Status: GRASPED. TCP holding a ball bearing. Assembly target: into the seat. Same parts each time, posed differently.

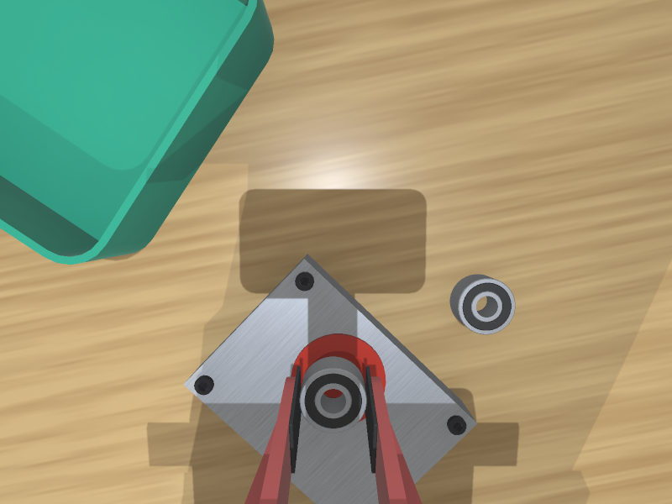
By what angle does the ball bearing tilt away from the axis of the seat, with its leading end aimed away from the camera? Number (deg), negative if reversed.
0

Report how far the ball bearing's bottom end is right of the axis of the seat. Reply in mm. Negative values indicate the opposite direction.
-2

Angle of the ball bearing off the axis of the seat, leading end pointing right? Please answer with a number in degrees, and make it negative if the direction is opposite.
0

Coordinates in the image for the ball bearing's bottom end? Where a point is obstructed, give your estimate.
[333, 386]

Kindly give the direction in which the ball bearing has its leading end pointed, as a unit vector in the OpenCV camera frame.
[0.00, -0.08, 1.00]

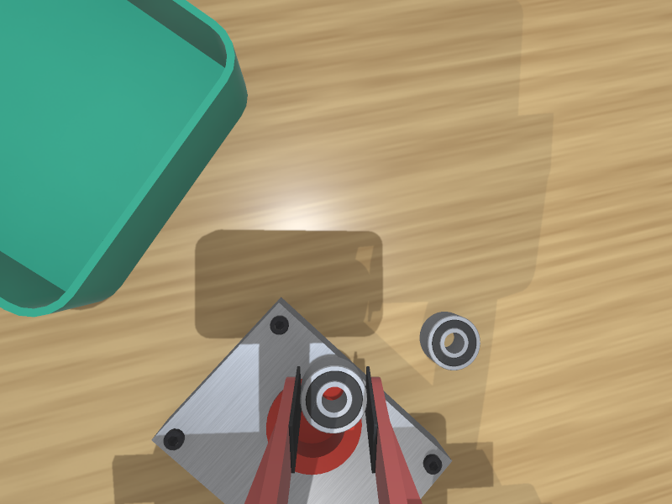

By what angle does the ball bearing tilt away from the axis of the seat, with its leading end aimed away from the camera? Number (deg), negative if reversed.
0

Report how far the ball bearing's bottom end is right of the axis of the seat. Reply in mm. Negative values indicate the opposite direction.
8

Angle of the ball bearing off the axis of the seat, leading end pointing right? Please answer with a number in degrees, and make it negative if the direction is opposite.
1

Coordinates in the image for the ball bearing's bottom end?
[332, 388]

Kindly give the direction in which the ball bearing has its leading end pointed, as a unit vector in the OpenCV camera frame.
[-0.08, 0.02, 1.00]

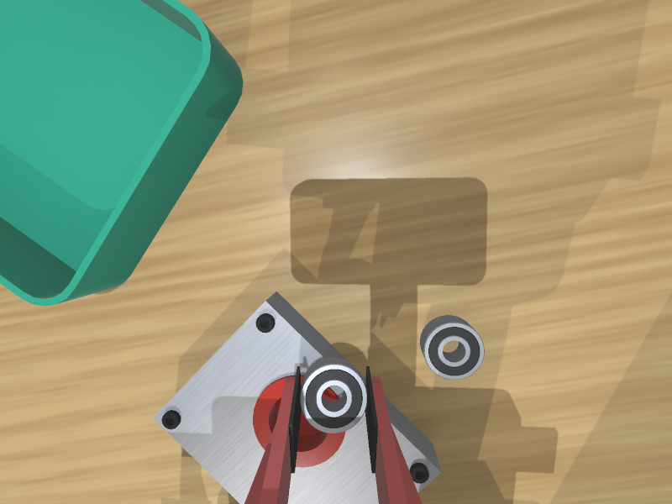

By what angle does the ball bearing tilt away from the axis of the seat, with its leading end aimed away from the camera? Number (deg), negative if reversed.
11

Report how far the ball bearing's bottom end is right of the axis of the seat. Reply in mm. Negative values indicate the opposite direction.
8

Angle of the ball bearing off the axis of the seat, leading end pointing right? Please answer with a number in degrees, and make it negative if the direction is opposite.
-6

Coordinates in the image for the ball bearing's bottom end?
[332, 389]

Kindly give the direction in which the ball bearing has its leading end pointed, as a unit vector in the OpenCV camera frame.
[-0.06, 0.09, 0.99]

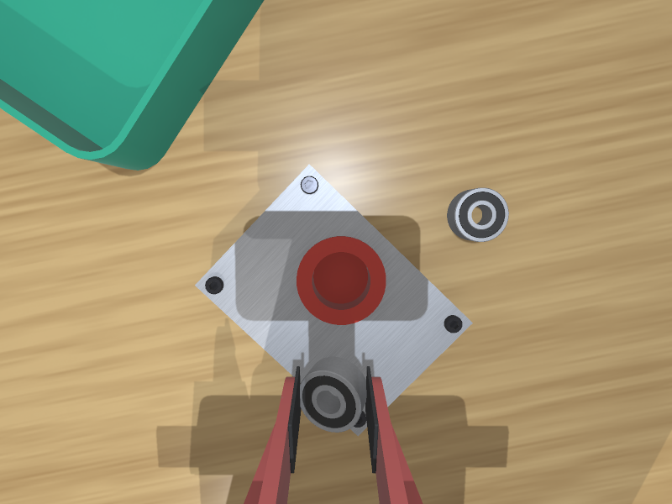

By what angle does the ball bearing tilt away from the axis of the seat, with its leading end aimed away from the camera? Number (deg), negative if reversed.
-5

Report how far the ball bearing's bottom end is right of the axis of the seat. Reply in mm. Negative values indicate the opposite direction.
-3

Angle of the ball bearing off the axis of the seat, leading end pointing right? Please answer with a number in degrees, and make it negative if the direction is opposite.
19

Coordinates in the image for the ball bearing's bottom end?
[337, 385]

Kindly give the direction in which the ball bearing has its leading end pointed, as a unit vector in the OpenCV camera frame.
[0.32, -0.17, 0.93]

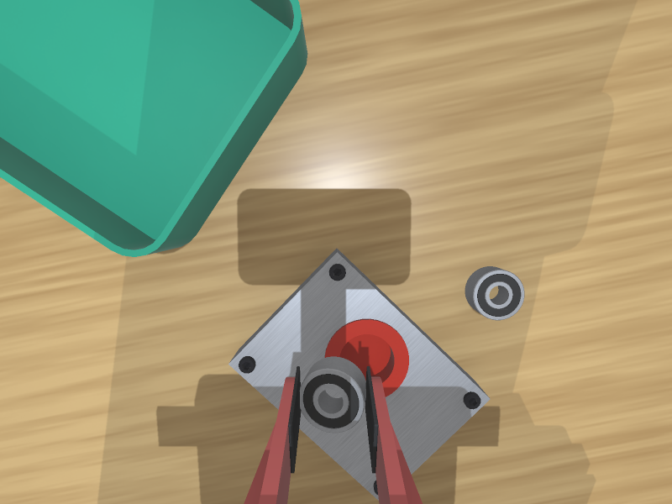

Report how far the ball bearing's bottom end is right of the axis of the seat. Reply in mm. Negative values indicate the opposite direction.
-12

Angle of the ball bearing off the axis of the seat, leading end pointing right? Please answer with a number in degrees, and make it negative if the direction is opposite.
11

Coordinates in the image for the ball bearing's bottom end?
[335, 386]

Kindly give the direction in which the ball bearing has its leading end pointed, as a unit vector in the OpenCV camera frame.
[0.18, -0.10, 0.98]

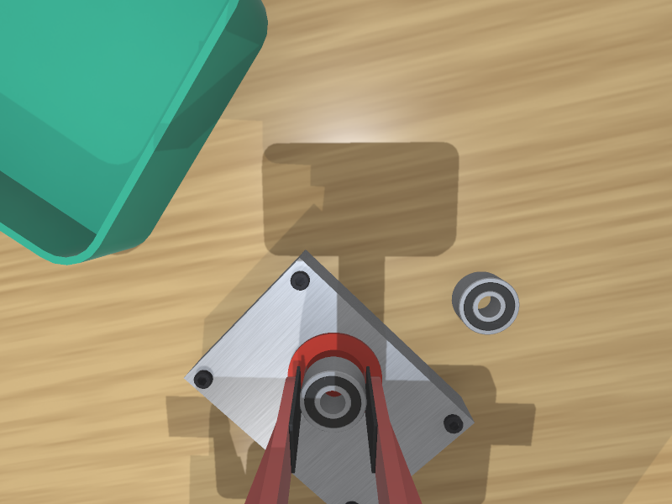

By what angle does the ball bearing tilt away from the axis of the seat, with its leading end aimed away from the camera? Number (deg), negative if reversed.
0

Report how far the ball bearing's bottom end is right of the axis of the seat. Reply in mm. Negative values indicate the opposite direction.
0

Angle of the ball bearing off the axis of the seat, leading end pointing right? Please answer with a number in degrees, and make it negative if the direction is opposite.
0

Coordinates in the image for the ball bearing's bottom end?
[334, 385]

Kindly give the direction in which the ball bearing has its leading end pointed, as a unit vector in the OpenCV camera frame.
[0.05, -0.16, 0.99]

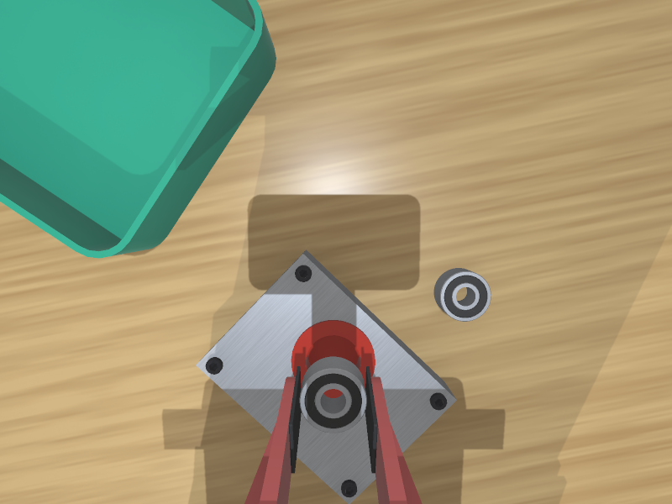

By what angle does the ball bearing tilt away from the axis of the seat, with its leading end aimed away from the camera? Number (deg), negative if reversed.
0

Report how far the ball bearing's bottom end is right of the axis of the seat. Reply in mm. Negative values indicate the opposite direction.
0

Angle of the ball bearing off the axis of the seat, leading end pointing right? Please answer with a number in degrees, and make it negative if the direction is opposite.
0

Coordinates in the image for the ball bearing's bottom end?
[333, 386]

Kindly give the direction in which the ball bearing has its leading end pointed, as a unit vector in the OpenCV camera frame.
[0.00, -0.08, 1.00]

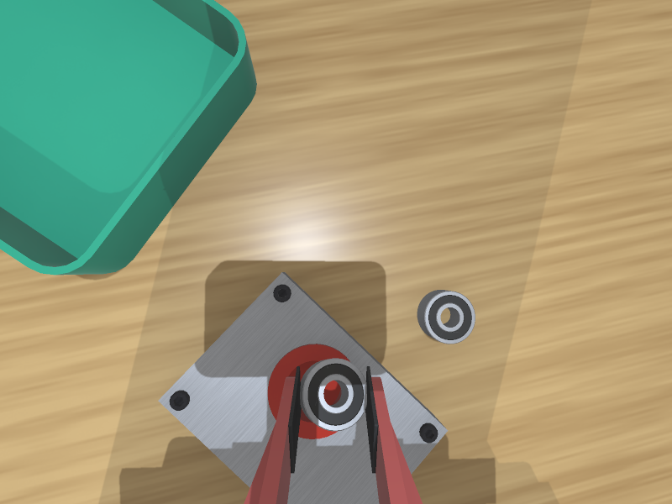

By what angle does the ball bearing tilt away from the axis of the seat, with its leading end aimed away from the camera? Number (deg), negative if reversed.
14

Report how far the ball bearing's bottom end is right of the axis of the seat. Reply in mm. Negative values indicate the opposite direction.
5

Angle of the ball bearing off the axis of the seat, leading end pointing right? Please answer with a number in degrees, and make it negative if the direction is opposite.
-10

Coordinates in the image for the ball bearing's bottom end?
[329, 392]

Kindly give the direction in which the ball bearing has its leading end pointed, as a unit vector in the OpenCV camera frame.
[-0.22, 0.33, 0.92]
